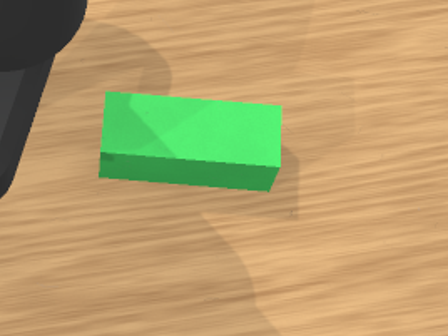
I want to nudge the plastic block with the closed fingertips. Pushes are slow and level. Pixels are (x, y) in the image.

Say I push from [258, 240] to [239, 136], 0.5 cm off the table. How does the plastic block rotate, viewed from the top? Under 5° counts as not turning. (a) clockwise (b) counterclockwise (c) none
b
